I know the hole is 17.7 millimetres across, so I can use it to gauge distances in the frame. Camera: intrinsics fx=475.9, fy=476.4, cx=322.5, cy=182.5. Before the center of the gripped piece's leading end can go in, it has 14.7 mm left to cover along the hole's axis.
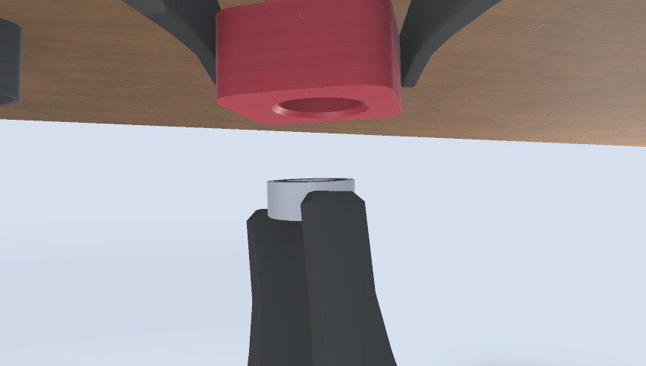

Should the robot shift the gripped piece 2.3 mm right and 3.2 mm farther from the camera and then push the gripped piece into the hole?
No. Tilt the gripped piece's rear end 6° closer to the camera, pivoting on its leading end. Then make that move, and push it straight in.

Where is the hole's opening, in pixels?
(320, 108)

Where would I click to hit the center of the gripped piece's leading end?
(310, 180)

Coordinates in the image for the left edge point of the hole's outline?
(277, 109)

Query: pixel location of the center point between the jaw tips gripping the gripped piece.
(300, 201)

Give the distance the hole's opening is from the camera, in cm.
9.8 cm

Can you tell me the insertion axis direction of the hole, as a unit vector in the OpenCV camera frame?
[-0.02, -1.00, 0.05]

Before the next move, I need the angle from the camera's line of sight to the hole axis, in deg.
78°

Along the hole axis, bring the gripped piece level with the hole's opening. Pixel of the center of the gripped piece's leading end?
(309, 105)
